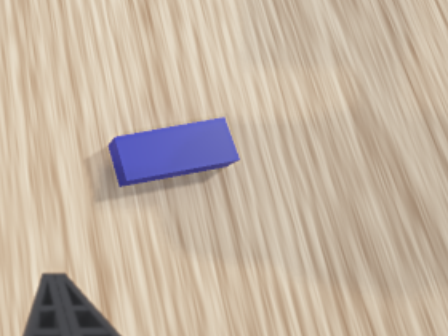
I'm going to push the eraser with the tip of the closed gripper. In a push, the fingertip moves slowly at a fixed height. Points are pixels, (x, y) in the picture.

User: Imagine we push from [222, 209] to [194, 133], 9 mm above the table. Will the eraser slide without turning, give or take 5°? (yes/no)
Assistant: no
